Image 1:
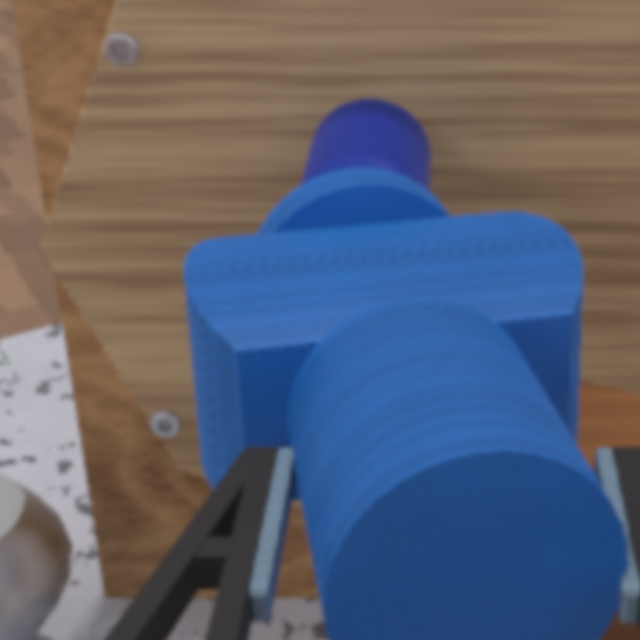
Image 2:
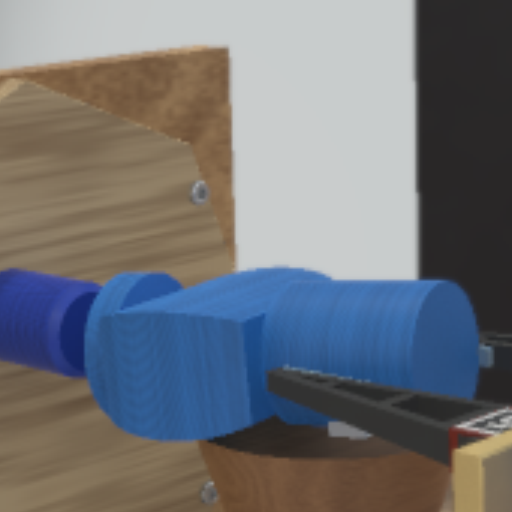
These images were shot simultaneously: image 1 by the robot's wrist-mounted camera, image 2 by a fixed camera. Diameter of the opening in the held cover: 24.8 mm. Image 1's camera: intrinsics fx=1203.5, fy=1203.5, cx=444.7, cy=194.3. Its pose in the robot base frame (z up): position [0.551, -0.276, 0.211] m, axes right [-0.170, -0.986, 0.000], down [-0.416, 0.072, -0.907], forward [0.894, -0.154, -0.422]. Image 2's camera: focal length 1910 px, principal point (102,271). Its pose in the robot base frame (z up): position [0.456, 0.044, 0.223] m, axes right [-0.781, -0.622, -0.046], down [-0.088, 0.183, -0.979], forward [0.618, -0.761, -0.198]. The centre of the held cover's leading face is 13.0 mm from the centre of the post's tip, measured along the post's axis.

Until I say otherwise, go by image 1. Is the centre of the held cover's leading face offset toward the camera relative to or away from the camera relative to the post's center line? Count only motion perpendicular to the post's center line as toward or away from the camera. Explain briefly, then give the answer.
Image 1: leading end at (356,269), post at (360,223)
Image 2: leading end at (127,347), post at (90,331)
Let g be the gap along the axis, d the offset away from image 1's camera, and s the offset to the right in image 1
s ≈ 0.4 mm
In image 1 it looks 7.4 mm out along the axis: 0.45 g + 0.89 d = 7.4
In image 2 it looks 9.3 mm out along the axis: 0.67 g + 0.14 d + 0.72 s = 9.3
Solving: g = 13.1 mm, d = 1.7 mm
So: Away
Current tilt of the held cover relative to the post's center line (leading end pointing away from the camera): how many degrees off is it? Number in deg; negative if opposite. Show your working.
Leading end at (356,269)
50 mm back along its center line: (418,430)
If it were straight, that would be at (329,464)
The difference has a component of 37.8 px toward the camera
At about 6.69 px/mm, that's 37.8 / 6.69 = 5.7 mm
Its tail end leans asin(5.7 / 50) = 7° that way, so its leading end points away from the camera
So: 7
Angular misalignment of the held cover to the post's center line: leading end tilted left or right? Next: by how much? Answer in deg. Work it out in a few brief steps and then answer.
Leading end at (356,269)
50 mm back along its center line: (418,430)
If it were straight, that would be at (329,464)
The difference has a component of 83.6 px right
At about 8.17 px/mm, that's 83.6 / 8.17 = 10.2 mm
Its tail end leans asin(10.2 / 50) = 12° that way, so its leading end points left
So: 12 degrees left
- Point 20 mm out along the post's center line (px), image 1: (352,280)
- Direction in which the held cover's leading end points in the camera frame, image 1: [-0.22, -0.34, 0.92]
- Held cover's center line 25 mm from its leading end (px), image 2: (219,350)
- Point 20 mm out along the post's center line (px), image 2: (148,344)
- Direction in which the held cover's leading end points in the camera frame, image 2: [-0.81, 0.00, 0.59]
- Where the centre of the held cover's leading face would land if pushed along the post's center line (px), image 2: (90,339)
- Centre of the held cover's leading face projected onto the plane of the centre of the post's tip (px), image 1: (361,233)
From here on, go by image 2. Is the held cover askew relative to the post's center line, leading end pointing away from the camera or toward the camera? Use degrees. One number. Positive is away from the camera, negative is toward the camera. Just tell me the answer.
-10
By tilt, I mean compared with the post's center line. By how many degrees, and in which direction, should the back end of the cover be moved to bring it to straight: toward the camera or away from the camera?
10°, toward the camera
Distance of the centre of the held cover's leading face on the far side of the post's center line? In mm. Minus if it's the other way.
0.7
